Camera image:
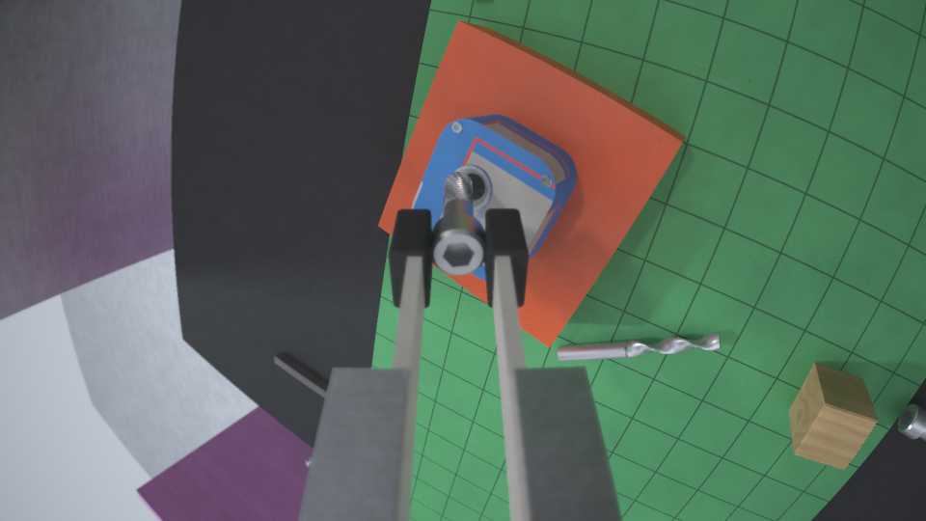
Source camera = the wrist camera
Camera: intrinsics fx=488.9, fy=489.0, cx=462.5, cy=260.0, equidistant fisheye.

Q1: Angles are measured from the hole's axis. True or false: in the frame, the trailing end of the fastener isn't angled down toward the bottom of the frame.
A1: False
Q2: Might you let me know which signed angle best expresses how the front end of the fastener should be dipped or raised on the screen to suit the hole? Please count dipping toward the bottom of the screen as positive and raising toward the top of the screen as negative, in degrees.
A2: +24°
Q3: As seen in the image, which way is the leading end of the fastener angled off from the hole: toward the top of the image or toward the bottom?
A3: top
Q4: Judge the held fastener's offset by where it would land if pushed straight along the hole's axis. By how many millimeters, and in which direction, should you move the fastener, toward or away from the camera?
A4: 0.9 mm away from the camera
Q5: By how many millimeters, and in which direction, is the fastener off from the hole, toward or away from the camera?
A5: 0.9 mm toward the camera
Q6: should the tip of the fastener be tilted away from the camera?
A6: no
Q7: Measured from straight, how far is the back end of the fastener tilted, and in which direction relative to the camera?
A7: 21°, toward the camera
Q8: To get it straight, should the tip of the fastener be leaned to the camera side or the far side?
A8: Lean it 21° to the camera side.
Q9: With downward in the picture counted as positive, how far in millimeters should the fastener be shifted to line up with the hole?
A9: +2.9 mm
